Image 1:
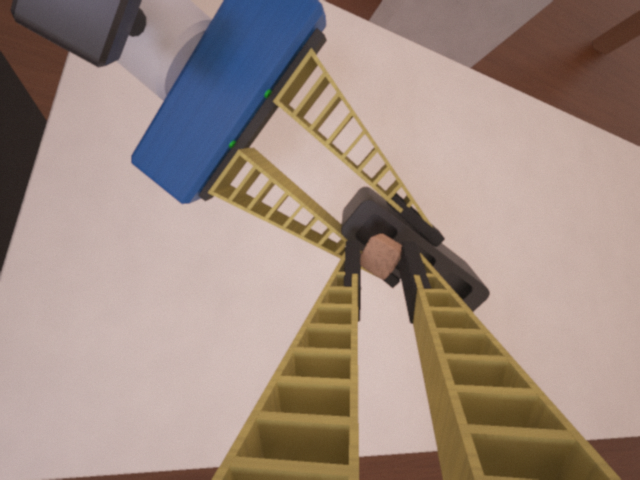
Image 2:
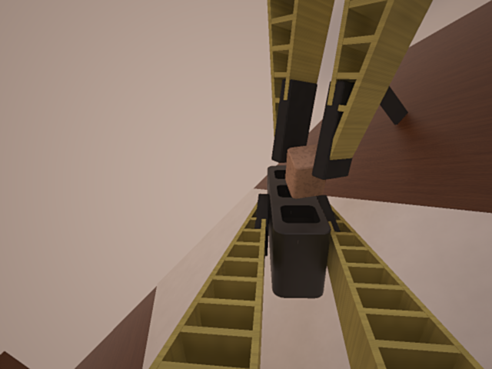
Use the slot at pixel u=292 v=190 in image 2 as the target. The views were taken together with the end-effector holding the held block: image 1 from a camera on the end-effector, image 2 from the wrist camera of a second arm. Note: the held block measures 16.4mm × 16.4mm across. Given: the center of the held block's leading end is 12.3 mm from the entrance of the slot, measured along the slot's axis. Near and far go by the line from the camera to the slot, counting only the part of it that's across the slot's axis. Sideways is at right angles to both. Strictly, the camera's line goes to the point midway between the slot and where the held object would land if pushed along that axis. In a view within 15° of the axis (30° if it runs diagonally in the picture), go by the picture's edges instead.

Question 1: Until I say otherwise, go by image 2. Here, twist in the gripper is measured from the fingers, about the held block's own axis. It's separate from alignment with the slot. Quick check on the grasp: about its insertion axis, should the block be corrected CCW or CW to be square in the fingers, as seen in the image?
CCW

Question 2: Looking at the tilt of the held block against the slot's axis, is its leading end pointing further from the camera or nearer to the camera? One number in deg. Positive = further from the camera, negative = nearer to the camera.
21

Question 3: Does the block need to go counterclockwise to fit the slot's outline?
No

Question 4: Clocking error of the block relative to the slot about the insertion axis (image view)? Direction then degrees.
CCW 10 deg

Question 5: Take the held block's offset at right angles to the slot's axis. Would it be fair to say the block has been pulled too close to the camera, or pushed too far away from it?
pulled

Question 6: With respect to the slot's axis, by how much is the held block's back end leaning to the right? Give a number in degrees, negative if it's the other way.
3
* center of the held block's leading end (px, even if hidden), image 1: (385, 253)
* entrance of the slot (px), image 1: (414, 263)
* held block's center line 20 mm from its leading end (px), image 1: (378, 258)
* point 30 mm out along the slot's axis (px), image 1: (425, 287)
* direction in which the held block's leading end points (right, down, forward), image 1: [0.36, -0.09, 0.93]
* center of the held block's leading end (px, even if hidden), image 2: (303, 186)
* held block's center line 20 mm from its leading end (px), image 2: (307, 156)
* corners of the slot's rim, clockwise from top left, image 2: (276, 184), (305, 184), (310, 197), (278, 197)
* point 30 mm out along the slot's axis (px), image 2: (294, 143)
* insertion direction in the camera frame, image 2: [0.02, 0.92, 0.39]
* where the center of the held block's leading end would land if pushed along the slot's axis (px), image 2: (302, 207)
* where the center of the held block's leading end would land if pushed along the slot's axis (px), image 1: (383, 245)

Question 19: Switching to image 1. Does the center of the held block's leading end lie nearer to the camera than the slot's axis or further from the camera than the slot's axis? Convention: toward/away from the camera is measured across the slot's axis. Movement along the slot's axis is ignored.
nearer

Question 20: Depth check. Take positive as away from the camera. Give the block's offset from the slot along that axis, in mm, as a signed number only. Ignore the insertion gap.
-17.0
